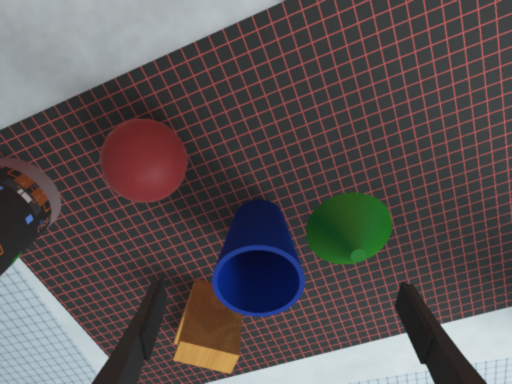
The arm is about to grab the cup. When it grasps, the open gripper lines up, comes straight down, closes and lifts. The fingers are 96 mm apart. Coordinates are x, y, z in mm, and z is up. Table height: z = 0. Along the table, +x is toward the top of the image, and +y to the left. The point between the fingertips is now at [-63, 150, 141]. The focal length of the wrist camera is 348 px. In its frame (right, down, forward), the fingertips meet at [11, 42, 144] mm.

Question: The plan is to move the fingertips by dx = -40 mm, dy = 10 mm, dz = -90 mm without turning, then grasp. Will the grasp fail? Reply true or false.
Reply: false

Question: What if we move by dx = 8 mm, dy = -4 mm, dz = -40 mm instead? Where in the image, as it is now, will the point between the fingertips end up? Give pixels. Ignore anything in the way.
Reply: [284, 223]

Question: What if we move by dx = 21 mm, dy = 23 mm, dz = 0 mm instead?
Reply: [223, 250]

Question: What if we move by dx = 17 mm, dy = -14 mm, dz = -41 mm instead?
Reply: [305, 208]
